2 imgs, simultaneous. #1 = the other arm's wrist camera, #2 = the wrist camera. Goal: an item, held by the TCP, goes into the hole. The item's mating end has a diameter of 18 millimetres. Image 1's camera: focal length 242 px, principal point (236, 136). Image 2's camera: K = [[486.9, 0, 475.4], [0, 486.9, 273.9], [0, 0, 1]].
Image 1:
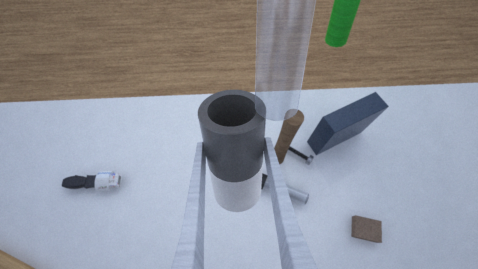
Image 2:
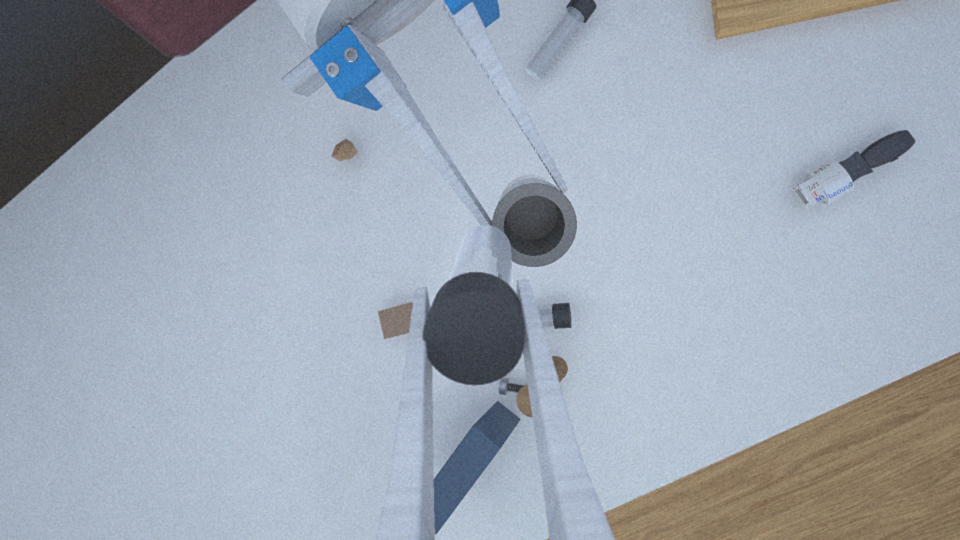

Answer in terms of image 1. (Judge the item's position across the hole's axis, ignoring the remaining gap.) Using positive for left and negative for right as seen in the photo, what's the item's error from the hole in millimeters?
-18.9 mm

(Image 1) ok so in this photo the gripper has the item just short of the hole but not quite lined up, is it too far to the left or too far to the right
too far to the right

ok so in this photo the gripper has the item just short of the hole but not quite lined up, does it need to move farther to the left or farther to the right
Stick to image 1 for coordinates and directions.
farther to the left

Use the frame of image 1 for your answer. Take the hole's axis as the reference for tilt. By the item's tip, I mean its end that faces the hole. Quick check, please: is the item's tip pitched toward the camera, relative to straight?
Yes

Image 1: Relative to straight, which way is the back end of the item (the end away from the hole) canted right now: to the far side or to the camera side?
Far side

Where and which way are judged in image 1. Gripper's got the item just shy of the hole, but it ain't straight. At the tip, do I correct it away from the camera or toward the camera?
Away
